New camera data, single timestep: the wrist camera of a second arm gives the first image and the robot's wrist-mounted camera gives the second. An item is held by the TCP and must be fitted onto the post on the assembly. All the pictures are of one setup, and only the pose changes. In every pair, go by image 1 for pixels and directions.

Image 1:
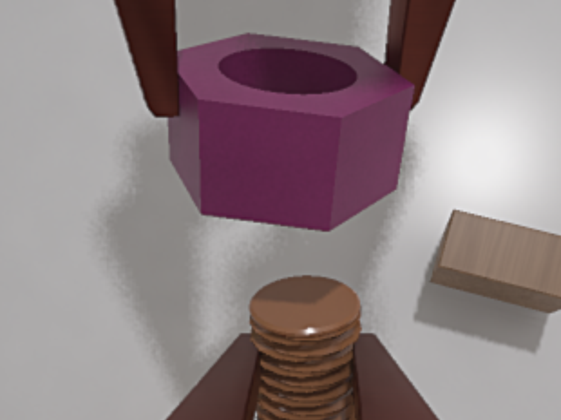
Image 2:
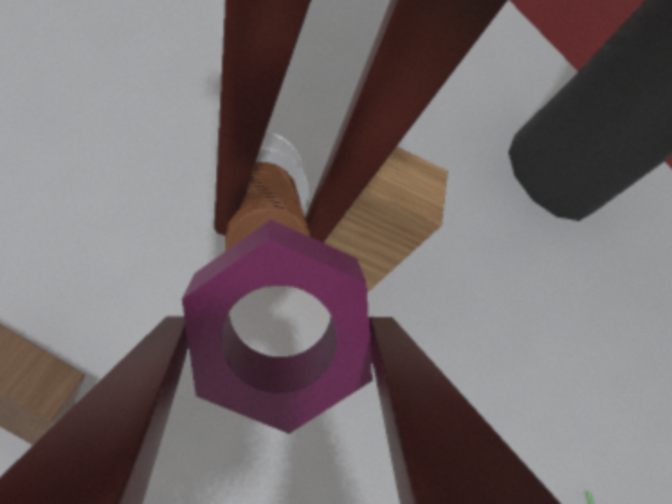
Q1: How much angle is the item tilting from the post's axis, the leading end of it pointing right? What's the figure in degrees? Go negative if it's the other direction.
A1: -6

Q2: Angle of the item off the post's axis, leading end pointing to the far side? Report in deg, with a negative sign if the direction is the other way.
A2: +6

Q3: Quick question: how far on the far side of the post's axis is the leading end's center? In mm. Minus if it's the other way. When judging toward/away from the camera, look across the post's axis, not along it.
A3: +5.1

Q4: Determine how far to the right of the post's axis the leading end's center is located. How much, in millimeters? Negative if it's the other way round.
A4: -3.4

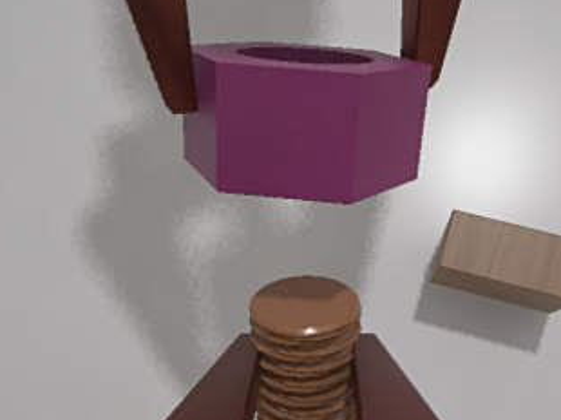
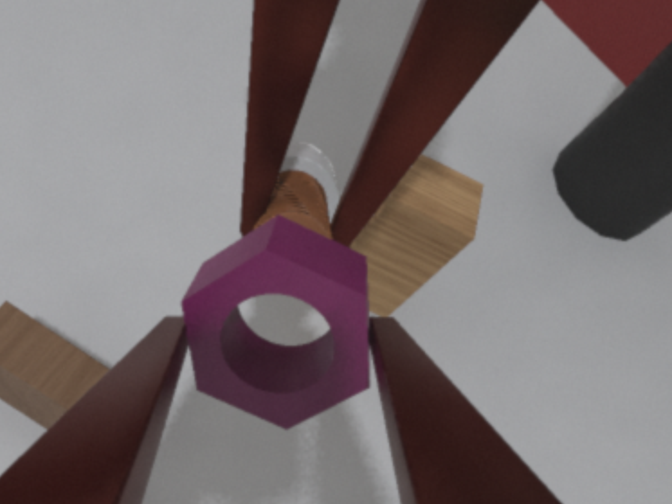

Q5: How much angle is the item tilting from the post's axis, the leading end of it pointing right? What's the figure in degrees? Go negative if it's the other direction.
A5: -5

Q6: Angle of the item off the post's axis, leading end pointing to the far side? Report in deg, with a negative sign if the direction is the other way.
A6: -5

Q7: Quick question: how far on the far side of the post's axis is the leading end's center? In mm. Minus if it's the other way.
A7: +2.4

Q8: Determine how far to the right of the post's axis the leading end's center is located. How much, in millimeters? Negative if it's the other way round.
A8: -0.1

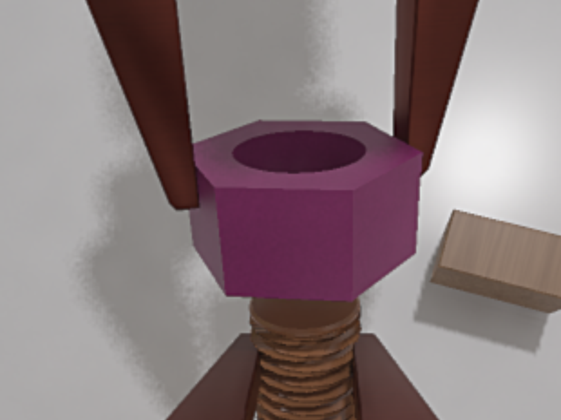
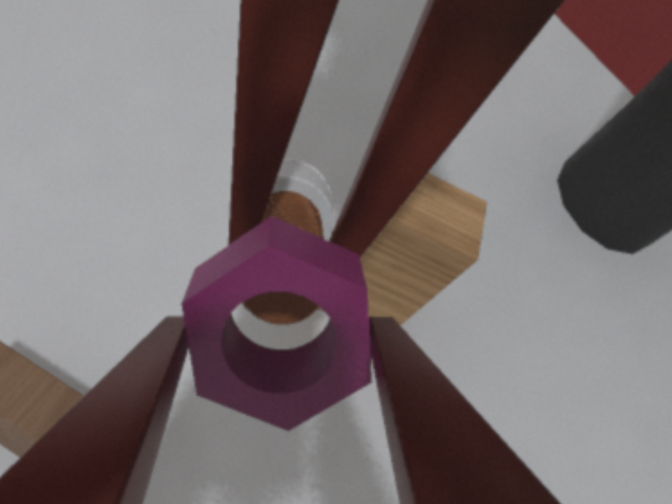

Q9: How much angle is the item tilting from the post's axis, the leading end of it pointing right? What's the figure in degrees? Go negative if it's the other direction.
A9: 0

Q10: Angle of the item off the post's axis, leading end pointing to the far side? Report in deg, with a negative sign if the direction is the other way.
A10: 0

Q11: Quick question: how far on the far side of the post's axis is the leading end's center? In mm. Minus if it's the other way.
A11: 0.0

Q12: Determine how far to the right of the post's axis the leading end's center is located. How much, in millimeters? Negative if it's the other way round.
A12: 0.0

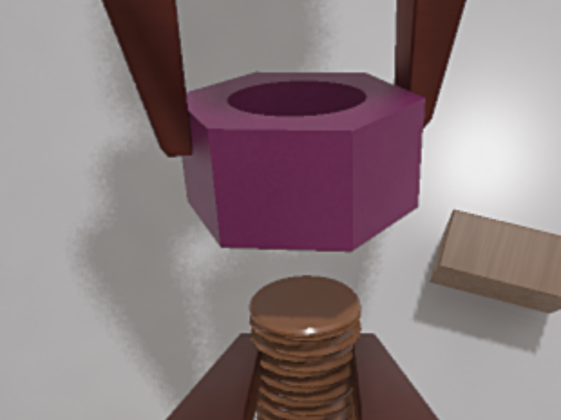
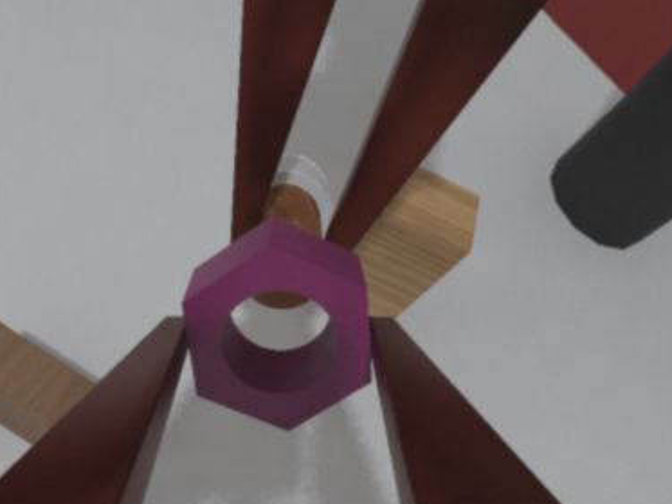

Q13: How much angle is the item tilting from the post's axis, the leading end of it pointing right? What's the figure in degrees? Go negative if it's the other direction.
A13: 0

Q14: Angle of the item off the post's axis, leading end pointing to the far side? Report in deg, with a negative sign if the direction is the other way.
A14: 0

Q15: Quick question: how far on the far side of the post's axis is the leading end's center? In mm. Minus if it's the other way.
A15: +0.2

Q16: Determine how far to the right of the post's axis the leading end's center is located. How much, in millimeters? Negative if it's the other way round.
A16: 0.0

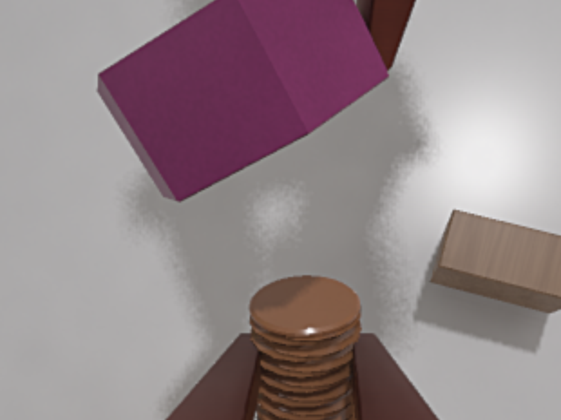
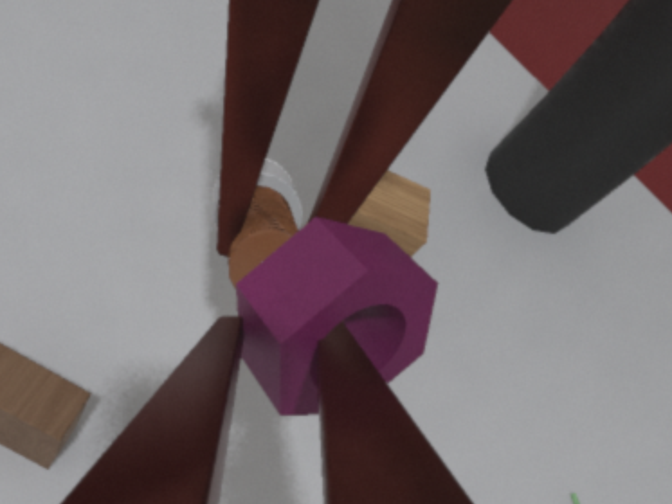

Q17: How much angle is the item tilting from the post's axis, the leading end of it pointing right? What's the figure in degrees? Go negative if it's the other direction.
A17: +27

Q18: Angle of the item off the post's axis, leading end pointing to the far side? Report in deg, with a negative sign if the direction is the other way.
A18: -11

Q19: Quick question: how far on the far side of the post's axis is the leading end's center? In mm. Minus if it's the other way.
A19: -9.2

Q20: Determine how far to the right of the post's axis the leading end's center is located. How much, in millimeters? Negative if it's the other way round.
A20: -5.0

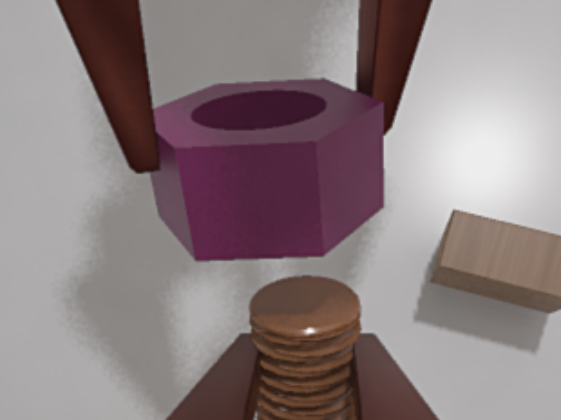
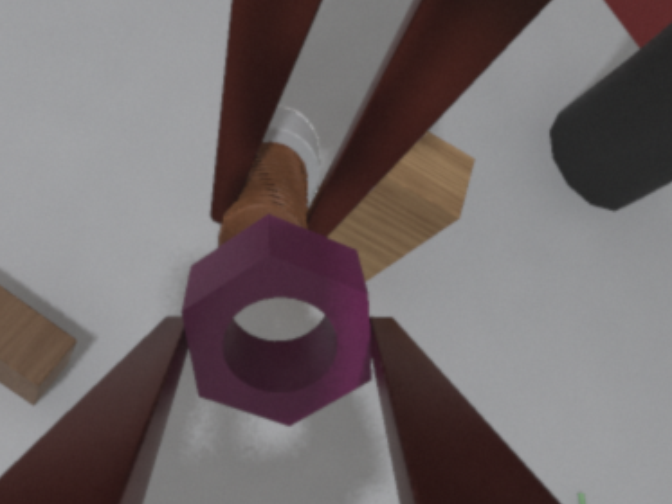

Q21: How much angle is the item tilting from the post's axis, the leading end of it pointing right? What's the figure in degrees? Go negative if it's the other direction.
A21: +3

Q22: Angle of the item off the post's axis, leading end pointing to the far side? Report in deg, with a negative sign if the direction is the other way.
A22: +1

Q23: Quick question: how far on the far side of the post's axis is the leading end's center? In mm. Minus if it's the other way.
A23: +2.8

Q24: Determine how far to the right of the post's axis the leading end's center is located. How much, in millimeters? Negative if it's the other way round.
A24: -6.0
